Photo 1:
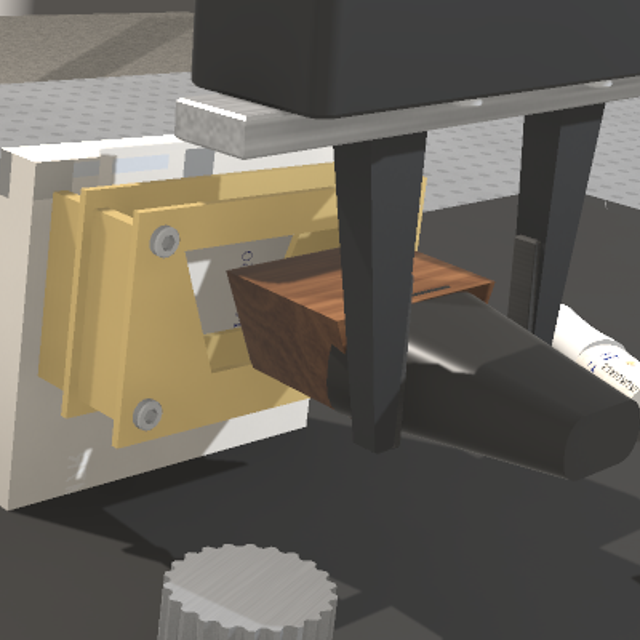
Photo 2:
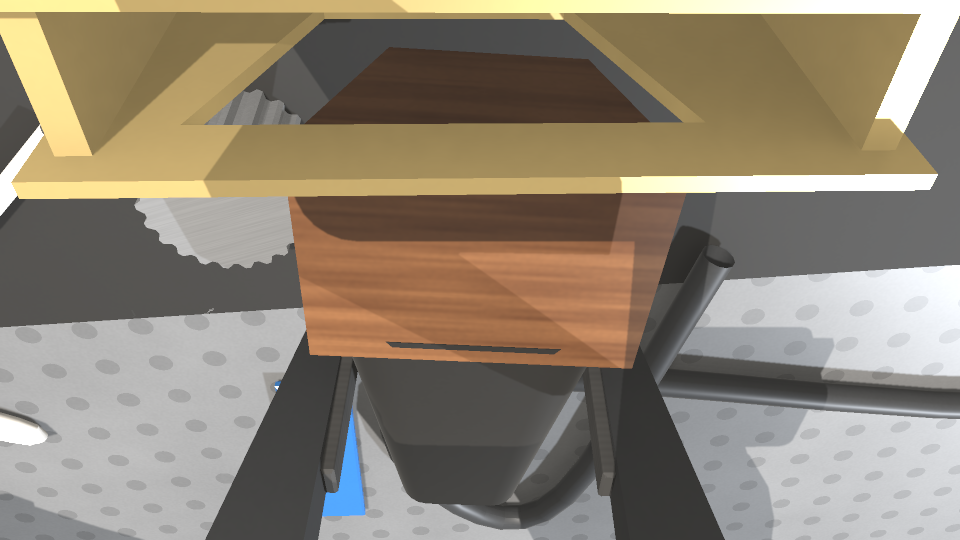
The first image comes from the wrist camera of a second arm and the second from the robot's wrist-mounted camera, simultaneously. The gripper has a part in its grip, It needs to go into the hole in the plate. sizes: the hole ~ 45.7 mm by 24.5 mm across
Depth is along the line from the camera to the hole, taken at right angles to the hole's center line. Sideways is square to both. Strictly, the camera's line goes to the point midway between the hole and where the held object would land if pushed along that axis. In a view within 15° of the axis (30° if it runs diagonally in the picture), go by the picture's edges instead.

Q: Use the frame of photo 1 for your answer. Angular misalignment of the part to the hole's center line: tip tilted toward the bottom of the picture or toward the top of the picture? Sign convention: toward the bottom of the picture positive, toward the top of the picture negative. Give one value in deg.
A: -1

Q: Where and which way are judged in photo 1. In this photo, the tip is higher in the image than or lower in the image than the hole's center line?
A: higher

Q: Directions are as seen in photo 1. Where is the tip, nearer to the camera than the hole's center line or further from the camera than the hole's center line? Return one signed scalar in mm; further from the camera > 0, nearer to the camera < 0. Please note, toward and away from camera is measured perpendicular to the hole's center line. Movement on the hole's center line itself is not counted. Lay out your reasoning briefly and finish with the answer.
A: Photo 1: tip at (300, 302), hole at (272, 299)
Photo 2: tip at (489, 95), hole at (446, 72)
Let g be the gap along the axis, d the offset away from photo 1's camera, and s the offset downward in photo 1
s ≈ -1.5 mm
In photo 1 it looks 5.0 mm out along the axis: 0.74 g + 0.68 d = 5.0
In photo 2 it looks 2.4 mm out along the axis: 0.88 g - 0.2 d - 0.43 s = 2.4
Solving: g = 2.9 mm, d = 4.2 mm
Answer: 4.2

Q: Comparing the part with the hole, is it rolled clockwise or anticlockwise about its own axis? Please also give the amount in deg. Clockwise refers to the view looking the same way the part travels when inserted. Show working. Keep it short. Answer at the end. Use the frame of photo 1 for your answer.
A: Across its tip, its midline runs from (296, 350) to (304, 254)
Matched to the hole, that would run from (294, 350) to (305, 254)
So it's rolled about 3° anticlockwise
Answer: 3 degrees anticlockwise

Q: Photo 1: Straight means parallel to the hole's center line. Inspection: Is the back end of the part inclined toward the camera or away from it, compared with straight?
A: The back end is inclined 2° toward the camera.
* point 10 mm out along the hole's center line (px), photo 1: (309, 315)
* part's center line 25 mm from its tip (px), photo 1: (392, 344)
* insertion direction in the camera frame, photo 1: [-0.72, -0.22, 0.65]
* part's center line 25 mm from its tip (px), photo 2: (475, 272)
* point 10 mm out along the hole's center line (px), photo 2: (447, 155)
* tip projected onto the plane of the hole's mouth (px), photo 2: (490, 70)
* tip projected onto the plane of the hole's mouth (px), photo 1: (289, 298)
